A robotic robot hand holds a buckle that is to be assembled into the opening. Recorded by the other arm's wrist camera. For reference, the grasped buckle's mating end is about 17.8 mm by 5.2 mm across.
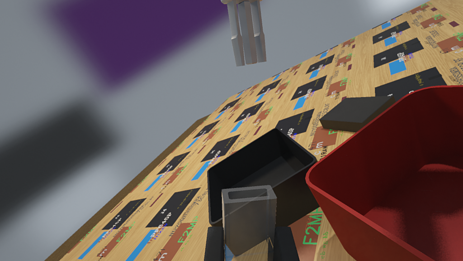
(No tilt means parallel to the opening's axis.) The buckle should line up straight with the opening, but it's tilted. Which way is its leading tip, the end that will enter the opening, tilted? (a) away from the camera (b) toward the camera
b

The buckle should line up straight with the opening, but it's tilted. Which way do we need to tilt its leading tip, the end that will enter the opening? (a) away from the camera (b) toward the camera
a

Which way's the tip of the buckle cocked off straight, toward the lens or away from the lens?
Toward

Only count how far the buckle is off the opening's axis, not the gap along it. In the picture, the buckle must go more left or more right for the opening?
More left

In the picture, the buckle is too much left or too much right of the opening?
Too much right

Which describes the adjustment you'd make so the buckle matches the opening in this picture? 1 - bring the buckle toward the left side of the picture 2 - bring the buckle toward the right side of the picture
1

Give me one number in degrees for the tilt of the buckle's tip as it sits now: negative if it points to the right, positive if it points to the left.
-8.4°

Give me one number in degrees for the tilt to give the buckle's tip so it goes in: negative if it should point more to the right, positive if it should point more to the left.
+8.4°

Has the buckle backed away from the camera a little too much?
Yes

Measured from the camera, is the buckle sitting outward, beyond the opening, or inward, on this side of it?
Outward
